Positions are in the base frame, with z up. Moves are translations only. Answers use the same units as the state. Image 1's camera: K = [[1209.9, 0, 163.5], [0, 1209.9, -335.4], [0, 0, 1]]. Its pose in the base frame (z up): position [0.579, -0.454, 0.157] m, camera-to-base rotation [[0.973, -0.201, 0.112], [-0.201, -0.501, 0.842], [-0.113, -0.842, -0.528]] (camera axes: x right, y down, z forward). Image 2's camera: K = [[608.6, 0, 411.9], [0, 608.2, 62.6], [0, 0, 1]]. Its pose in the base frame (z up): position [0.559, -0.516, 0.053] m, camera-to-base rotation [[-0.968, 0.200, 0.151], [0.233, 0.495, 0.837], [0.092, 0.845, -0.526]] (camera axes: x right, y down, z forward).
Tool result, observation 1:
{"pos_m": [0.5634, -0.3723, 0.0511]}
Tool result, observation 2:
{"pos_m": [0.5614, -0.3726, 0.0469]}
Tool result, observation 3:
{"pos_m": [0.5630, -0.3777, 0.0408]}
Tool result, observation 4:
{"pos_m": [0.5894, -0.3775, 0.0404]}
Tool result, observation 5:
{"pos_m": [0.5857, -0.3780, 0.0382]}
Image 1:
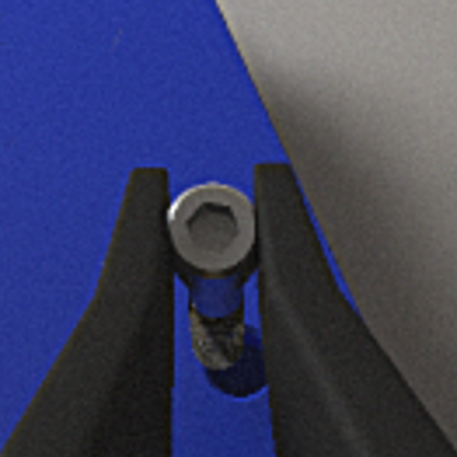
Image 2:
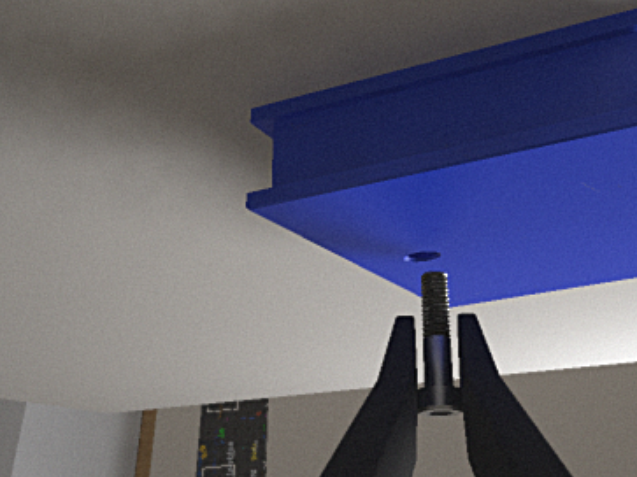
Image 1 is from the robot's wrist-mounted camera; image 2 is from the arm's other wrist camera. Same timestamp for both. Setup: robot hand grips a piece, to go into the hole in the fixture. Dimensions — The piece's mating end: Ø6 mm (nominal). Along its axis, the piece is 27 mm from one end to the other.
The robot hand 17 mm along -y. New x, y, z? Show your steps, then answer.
Now at [0.5857, -0.3780, 0.0382]
Move by [0.0000, -0.0170, 0.0000]
x: 0.5857 + 0.0000 = 0.5857
y: -0.3780 - 0.0170 = -0.3950
z: 0.0382 + 0.0000 = 0.0382
=> [0.5857, -0.3950, 0.0382]

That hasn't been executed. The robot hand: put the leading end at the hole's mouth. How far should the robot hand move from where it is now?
[0.0021, -0.0005, -0.0042]
